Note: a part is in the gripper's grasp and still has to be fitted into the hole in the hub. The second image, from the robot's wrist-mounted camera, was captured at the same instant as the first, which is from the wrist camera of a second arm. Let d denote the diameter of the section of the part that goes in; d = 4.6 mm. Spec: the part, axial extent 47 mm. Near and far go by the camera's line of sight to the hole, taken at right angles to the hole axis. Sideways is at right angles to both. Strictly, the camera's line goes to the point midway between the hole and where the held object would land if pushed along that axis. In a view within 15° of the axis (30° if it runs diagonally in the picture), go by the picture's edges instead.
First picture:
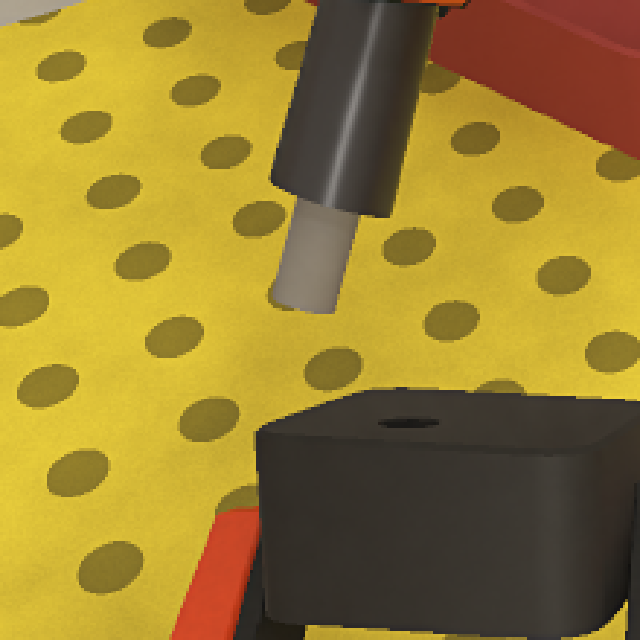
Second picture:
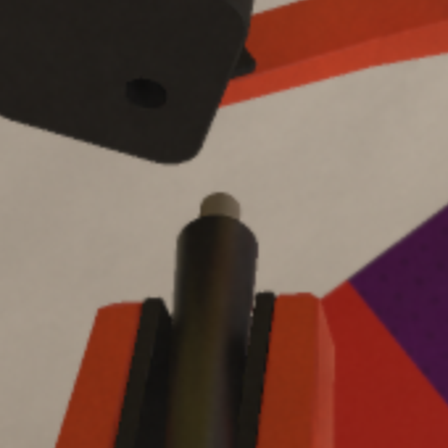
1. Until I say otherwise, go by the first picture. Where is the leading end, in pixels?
(303, 304)
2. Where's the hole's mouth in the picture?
(409, 422)
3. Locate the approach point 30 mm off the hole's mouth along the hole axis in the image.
(395, 58)
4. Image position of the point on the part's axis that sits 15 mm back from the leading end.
(352, 114)
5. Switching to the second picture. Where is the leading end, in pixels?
(220, 208)
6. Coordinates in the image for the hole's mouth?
(145, 94)
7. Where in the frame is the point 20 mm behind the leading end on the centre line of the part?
(212, 308)
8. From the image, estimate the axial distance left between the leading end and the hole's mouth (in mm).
11.0
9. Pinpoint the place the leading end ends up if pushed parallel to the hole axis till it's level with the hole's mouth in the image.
(231, 141)
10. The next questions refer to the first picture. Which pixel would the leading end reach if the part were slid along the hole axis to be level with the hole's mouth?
(311, 444)
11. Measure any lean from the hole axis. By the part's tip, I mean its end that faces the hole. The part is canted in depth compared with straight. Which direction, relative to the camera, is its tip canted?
Away from the camera
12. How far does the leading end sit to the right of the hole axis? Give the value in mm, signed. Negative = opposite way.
-7.6
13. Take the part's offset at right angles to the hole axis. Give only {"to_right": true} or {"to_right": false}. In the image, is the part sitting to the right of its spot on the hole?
{"to_right": false}
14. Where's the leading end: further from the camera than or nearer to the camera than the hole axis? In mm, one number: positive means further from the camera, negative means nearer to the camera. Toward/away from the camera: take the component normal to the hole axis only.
-8.7
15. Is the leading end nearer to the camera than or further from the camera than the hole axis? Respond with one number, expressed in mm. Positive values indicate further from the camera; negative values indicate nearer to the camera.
-8.7
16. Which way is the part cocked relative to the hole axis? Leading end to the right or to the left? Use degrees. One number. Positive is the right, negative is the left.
-16
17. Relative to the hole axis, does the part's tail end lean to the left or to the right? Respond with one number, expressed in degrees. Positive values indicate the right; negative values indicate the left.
16
